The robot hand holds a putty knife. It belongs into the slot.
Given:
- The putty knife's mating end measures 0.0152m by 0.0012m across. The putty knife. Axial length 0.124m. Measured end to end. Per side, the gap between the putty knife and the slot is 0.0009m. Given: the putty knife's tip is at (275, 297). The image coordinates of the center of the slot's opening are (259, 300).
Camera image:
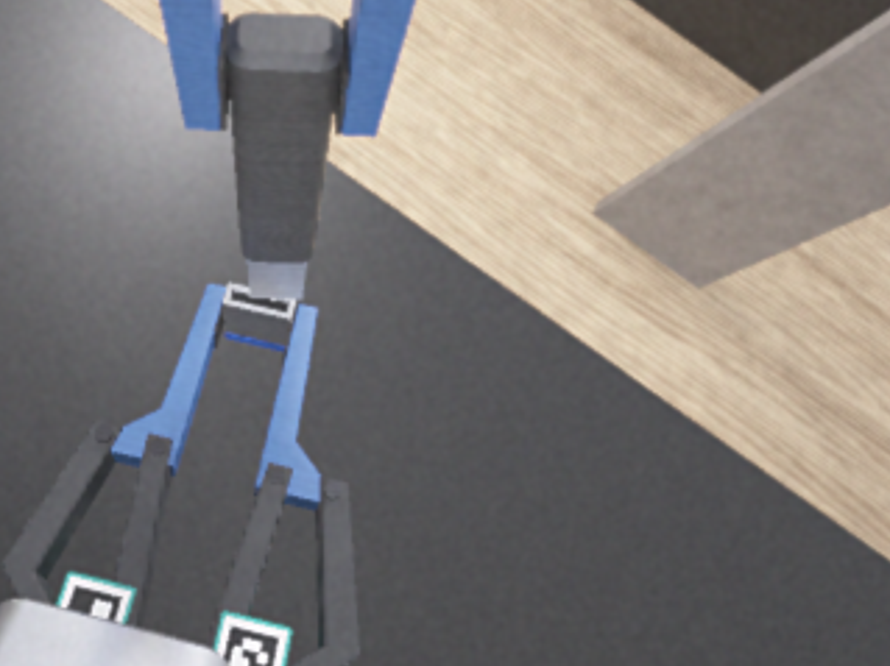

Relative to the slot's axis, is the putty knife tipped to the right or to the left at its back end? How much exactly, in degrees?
Left, 1 degree

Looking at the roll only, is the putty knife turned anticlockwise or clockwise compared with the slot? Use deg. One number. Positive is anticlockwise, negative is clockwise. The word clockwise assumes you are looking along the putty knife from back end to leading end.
11

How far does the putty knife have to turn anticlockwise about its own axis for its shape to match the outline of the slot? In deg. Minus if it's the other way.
-11

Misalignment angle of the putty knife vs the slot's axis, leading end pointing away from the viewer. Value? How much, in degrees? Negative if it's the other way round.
3

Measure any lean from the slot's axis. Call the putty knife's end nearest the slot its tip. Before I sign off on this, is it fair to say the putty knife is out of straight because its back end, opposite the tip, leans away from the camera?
No

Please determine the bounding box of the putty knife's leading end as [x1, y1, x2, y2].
[249, 295, 302, 299]

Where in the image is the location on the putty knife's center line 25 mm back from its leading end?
(276, 267)

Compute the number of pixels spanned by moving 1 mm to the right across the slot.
3.4

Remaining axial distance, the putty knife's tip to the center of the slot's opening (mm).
4.5 mm

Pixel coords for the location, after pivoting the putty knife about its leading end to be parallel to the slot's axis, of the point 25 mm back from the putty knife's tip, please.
(278, 262)

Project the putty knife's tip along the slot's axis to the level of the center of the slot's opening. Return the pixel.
(275, 303)
